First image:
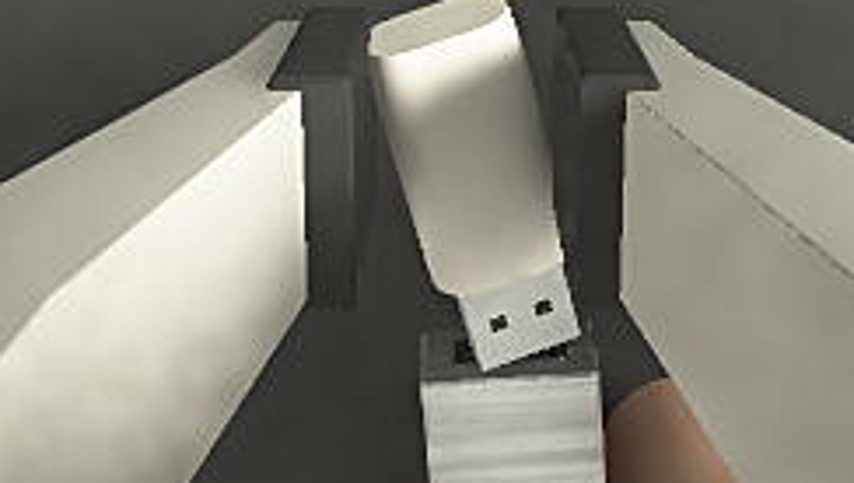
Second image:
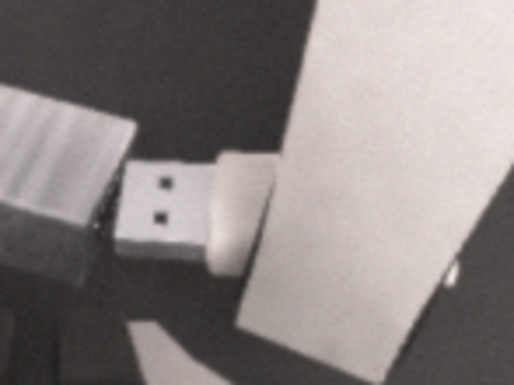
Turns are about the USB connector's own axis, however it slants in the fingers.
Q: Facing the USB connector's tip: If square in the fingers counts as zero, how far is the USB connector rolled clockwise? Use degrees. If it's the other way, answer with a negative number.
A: +14

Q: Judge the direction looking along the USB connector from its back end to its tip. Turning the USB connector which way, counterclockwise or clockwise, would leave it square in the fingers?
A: Clockwise

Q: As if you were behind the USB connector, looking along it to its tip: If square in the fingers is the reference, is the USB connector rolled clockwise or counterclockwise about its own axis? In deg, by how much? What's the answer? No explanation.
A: Counterclockwise, 14 degrees
